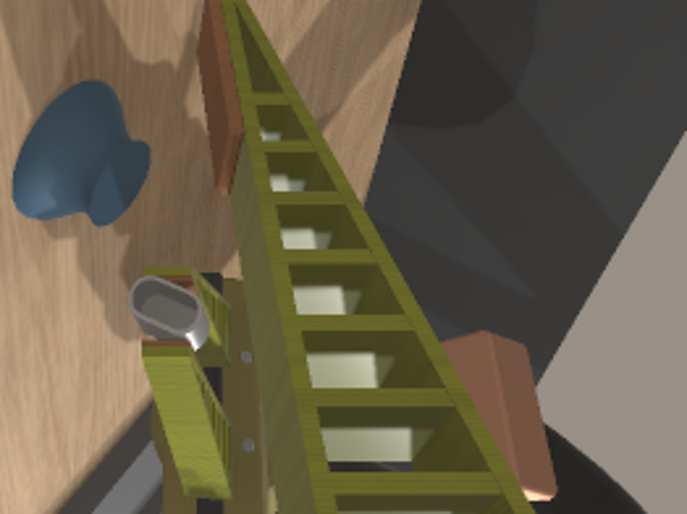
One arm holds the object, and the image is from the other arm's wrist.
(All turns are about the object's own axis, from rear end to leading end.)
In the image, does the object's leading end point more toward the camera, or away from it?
Toward
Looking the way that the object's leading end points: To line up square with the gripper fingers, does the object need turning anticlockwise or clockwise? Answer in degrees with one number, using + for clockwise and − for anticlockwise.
24
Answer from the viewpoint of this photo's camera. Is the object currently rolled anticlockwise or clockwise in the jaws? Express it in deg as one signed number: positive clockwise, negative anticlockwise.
24
